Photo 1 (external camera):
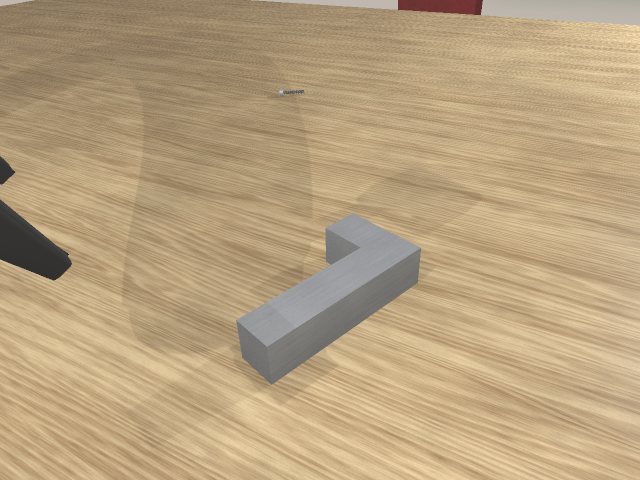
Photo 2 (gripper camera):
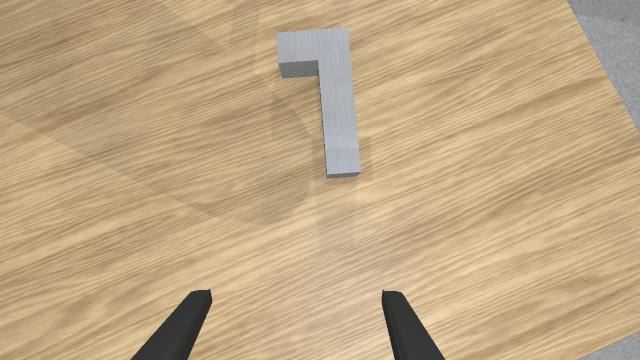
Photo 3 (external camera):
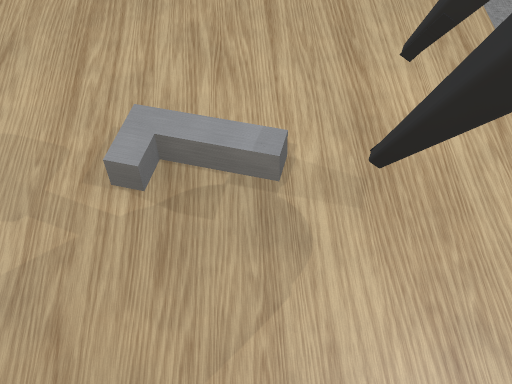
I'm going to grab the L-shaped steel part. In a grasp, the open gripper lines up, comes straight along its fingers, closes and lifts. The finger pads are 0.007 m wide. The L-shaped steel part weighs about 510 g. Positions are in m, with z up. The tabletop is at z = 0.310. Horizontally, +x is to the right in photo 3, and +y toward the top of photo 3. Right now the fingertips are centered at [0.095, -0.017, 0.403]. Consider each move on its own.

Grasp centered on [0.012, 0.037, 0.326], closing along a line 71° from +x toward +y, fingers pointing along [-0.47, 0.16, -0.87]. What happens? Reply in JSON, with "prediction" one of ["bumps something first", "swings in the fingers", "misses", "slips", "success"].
{"prediction": "success"}

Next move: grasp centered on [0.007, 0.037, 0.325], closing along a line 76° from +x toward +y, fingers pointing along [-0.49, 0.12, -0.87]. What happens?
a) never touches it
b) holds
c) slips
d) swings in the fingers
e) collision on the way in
b

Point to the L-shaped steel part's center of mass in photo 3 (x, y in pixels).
[190, 145]

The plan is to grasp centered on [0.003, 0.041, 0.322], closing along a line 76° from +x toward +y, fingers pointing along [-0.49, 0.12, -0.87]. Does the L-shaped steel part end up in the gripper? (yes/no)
yes

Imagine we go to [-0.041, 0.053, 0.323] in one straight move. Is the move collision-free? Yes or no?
No

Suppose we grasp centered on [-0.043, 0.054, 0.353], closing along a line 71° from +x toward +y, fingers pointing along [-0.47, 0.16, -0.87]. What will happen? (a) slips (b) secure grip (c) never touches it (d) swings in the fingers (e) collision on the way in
c

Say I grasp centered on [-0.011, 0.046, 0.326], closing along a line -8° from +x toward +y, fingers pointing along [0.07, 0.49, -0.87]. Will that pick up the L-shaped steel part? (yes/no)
no

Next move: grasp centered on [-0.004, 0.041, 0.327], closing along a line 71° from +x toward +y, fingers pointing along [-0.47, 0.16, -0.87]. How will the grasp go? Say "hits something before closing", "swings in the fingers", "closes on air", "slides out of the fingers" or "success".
success

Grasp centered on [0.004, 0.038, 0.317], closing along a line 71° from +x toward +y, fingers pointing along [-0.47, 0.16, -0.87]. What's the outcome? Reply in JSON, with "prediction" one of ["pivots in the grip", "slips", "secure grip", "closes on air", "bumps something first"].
{"prediction": "secure grip"}

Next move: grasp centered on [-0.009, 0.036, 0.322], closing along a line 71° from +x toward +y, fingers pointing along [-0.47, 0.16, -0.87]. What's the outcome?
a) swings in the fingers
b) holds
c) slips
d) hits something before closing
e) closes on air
b
